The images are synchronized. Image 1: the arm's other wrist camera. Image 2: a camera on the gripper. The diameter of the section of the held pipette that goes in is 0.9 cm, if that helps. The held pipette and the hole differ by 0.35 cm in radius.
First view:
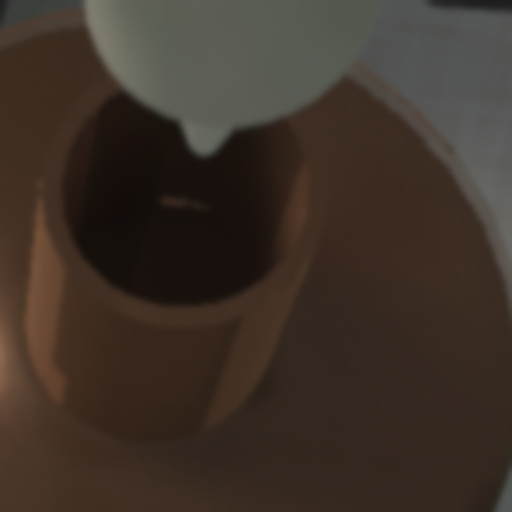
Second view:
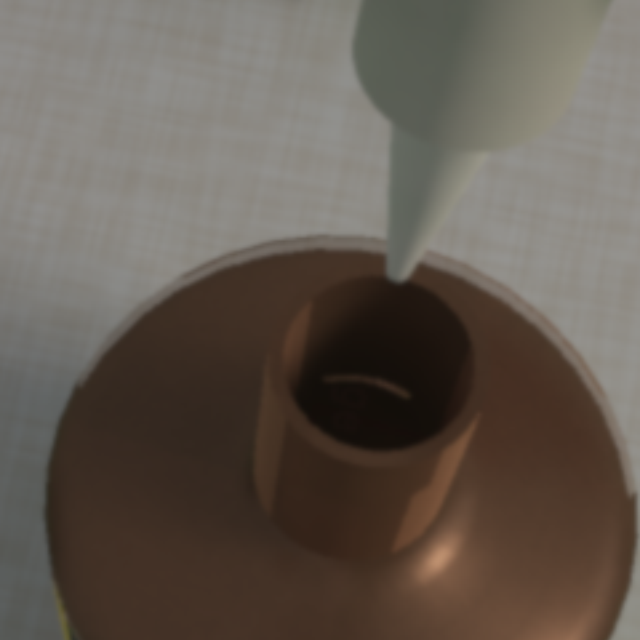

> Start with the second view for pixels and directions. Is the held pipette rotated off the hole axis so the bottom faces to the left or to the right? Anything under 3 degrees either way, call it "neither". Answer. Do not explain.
neither

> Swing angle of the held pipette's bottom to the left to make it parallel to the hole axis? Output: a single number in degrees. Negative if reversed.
-2

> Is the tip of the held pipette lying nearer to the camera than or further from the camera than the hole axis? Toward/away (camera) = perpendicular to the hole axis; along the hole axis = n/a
Further

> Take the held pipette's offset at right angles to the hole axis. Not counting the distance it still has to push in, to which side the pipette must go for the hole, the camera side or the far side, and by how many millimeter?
To the camera side, 2.0 mm.

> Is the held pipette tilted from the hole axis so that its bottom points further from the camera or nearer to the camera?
Nearer
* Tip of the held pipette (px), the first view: (205, 139)
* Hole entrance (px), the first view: (184, 188)
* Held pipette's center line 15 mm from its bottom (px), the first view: (221, 44)
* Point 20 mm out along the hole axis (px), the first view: (223, 37)
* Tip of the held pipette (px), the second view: (397, 271)
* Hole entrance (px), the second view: (379, 362)
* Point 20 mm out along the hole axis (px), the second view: (412, 240)
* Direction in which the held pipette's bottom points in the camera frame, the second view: [-0.07, 0.36, 0.93]
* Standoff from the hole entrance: 11.6 mm
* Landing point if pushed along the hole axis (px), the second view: (379, 339)
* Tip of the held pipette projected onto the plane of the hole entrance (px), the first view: (183, 219)
